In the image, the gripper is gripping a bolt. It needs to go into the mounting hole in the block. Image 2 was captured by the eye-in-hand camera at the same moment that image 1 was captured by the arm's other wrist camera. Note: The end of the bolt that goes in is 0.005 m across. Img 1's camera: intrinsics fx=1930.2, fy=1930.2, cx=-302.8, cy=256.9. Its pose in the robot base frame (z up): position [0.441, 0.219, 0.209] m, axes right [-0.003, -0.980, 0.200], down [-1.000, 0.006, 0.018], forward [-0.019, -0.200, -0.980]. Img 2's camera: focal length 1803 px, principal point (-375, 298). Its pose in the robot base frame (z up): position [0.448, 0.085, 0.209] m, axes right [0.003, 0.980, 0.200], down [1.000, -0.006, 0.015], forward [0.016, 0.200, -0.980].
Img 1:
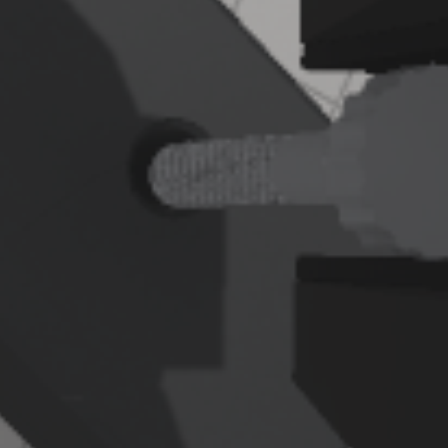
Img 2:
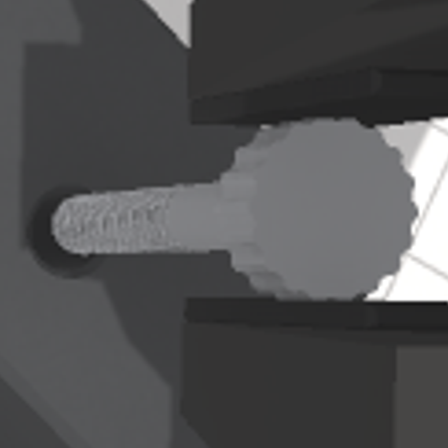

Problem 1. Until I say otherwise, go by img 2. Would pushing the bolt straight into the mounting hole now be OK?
Yes. It's lined up and straight, so guide it straight in.
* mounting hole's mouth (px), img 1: (174, 168)
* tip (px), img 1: (177, 174)
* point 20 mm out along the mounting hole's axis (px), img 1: (303, 160)
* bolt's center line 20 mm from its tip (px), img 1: (308, 168)
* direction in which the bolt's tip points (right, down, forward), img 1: [-0.20, -0.02, 0.98]
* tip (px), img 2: (78, 224)
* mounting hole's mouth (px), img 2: (70, 231)
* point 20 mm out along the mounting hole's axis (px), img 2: (191, 226)
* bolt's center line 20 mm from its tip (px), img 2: (202, 217)
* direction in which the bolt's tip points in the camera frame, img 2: [-0.20, -0.01, 0.98]
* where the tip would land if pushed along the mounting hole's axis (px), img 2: (72, 225)
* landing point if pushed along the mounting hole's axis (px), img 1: (171, 175)
